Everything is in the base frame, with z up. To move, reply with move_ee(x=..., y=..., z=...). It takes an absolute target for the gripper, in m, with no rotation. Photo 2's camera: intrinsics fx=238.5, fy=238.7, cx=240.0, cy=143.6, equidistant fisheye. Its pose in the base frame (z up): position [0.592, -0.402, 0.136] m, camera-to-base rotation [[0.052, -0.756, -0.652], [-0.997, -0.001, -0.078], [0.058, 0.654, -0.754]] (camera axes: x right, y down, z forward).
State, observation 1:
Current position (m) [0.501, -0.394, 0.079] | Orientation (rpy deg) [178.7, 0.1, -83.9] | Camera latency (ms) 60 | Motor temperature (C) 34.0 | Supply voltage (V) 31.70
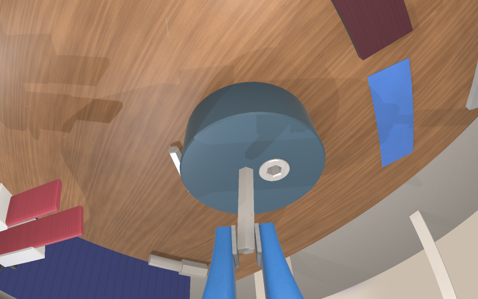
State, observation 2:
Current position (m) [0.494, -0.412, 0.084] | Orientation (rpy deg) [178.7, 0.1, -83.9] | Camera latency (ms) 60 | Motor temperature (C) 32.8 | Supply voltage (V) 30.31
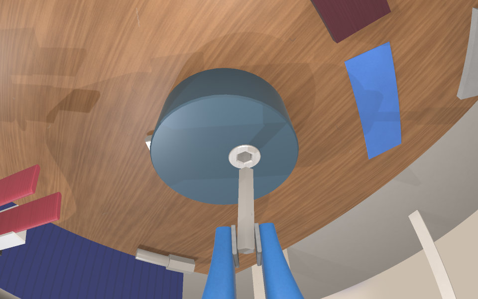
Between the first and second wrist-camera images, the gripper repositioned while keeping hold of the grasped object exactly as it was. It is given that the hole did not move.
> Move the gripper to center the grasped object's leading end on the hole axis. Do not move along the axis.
move_ee(x=0.493, y=-0.412, z=0.084)

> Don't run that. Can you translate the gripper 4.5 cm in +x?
move_ee(x=0.539, y=-0.412, z=0.084)
